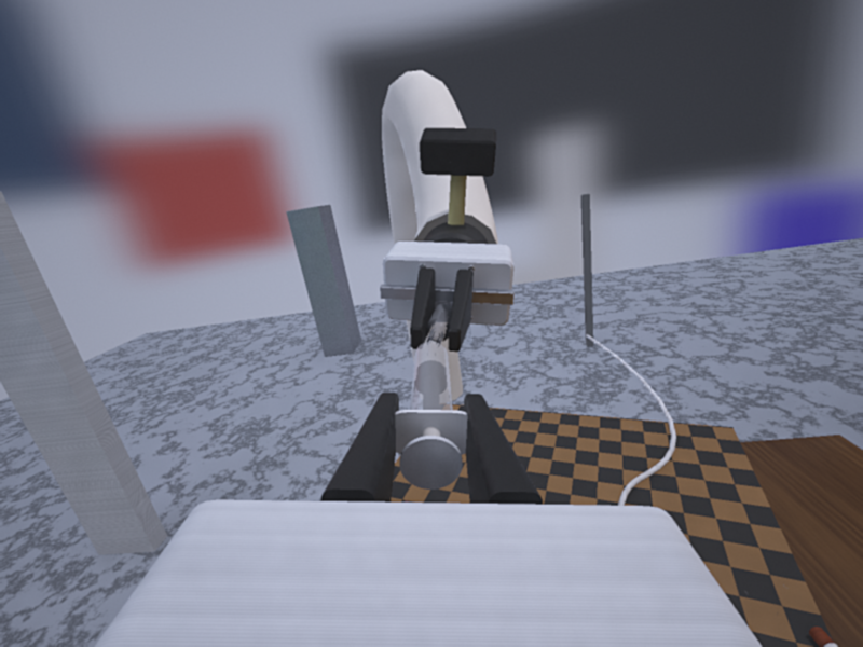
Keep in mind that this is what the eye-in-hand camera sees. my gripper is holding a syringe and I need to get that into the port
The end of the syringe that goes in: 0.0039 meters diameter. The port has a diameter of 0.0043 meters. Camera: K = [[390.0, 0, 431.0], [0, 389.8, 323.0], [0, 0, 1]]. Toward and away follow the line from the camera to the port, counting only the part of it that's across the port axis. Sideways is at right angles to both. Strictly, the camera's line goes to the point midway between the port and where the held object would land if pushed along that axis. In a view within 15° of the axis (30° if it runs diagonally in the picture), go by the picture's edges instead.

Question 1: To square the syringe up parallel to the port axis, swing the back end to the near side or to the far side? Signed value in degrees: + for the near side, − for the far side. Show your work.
Tip at (431, 342)
50 mm back along its center line: (431, 391)
If it were straight, that would be at (416, 381)
The difference has a component of 4.6 px to the far side
At about 2.22 px/mm, that's 4.6 / 2.22 = 2.1 mm
Its back end leans asin(2.1 / 50) = 2° that way, so its tip points to the near side
Final answer: 2
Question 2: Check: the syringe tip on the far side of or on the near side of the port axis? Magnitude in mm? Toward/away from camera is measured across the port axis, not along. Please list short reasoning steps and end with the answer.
Tip at (431, 342), port at (433, 342)
Gap along the axis ≈ 8.0 mm
Pushed straight in, it lands at (433, 338)
Its miss has a component of 4.0 px to the near side
Scale that way ≈ 1.71 px/mm
Offset = 4.0 / 1.71 = 2.3 mm
Final answer: Near side, 2.3 mm
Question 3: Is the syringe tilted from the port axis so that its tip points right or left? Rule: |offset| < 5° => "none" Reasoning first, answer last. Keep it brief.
Tip at (431, 342)
50 mm back along its center line: (431, 391)
If it were straight, that would be at (416, 381)
The difference has a component of 17.9 px right
At about 2.44 px/mm, that's 17.9 / 2.44 = 7.3 mm
Its back end leans asin(7.3 / 50) = 8° that way, so its tip points left
Final answer: Left
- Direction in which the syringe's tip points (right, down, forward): [0.00, -0.35, 0.93]
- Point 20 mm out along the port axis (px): (428, 355)
